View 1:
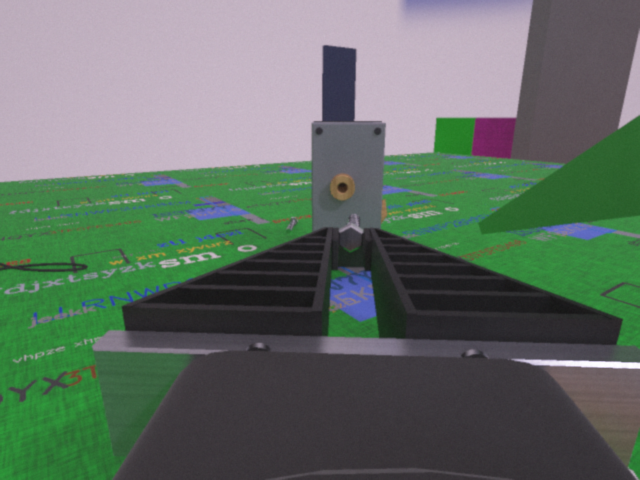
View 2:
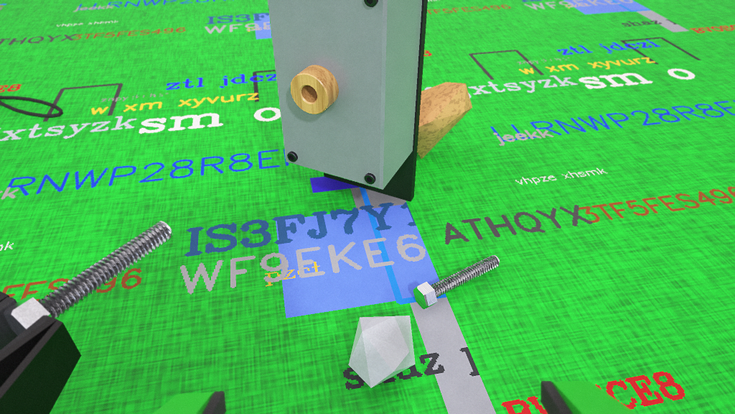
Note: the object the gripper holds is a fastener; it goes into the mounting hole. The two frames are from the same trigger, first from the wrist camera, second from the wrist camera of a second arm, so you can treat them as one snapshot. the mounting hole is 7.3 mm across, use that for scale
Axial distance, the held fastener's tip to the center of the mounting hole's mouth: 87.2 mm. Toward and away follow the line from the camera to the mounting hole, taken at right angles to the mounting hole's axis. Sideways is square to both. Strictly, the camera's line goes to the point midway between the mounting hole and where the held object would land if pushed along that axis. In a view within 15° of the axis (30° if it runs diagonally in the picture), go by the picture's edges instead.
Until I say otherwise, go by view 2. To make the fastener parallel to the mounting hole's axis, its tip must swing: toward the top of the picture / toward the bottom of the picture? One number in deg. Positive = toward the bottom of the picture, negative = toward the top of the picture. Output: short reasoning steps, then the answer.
Tip at (165, 229)
30 mm back along its center line: (69, 294)
If it were straight, that would be at (77, 304)
The difference has a component of 12.5 px toward the top of the picture
At about 4.31 px/mm, that's 12.5 / 4.31 = 2.9 mm
Its back end leans asin(2.9 / 30) = 6° that way, so its tip points toward the bottom of the picture
Answer: -6

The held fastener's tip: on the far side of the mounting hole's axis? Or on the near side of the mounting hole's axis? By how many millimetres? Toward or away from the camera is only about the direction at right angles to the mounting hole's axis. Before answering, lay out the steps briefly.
Tip at (165, 229), mounting hole at (308, 94)
Gap along the axis ≈ 87.2 mm
Pushed straight in, it lands at (320, 98)
Its miss has a component of 7.0 px to the near side
Scale that way ≈ 1.91 px/mm
Offset = 7.0 / 1.91 = 3.7 mm
Answer: near side, 3.7 mm

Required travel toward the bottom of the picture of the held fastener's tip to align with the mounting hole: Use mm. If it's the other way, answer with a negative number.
-4.2
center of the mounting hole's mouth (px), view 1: (342, 188)
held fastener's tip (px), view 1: (354, 219)
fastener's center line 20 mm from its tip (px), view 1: (352, 227)
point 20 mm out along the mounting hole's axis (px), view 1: (342, 193)
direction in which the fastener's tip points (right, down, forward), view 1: [0.12, -0.22, 0.97]
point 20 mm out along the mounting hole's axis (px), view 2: (281, 116)
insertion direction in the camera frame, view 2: [0.44, -0.56, 0.70]
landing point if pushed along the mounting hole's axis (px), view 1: (350, 188)
